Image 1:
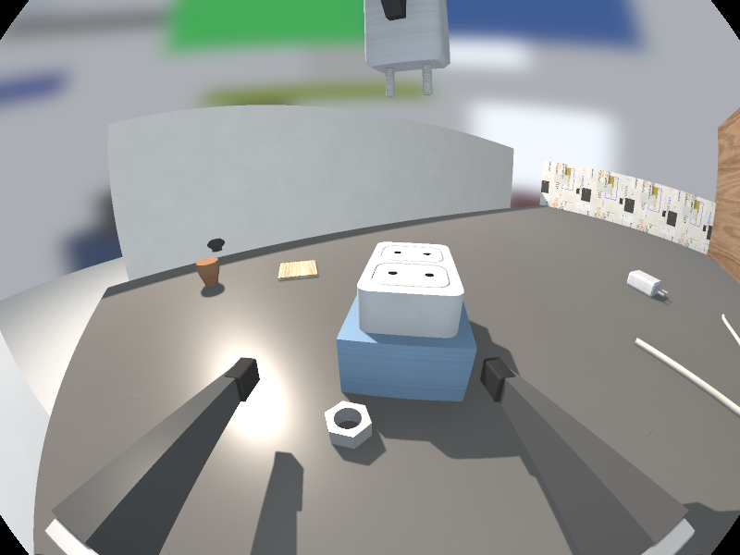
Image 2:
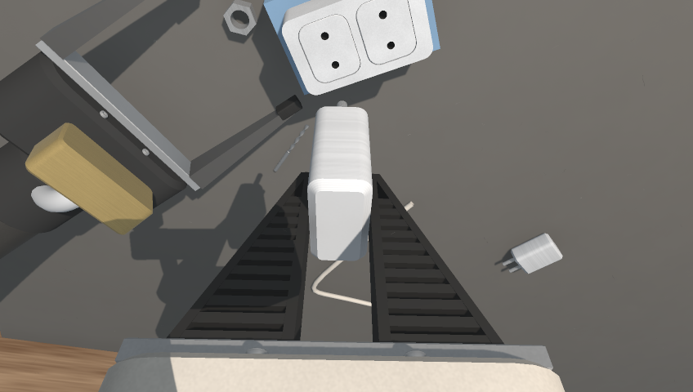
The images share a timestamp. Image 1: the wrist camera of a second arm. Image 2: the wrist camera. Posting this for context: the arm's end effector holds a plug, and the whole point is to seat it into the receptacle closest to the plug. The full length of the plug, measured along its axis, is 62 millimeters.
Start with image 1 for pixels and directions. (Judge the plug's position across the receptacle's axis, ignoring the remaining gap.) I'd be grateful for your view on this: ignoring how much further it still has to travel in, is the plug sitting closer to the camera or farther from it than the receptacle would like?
farther

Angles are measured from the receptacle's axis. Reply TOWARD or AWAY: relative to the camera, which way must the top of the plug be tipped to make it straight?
AWAY

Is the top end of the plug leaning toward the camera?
Yes

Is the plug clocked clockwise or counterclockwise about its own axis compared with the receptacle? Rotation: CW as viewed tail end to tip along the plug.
Clockwise

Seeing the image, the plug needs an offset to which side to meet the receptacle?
The right

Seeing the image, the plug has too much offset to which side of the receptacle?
The left

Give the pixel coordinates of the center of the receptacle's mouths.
(411, 274)

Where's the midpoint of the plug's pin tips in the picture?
(408, 95)

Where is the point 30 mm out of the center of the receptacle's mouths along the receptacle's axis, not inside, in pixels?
(413, 216)

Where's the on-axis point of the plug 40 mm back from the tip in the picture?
(406, 24)

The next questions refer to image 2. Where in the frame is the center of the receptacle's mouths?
(330, 50)

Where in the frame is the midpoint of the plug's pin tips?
(341, 123)

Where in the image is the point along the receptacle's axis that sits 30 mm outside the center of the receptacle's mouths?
(332, 72)

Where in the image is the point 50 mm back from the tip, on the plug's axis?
(339, 203)

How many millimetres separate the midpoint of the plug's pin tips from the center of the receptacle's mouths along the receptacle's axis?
90 mm

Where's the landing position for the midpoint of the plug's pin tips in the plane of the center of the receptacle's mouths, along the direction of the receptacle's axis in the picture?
(333, 44)

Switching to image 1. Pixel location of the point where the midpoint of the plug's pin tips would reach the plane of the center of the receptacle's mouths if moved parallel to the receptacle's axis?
(405, 271)
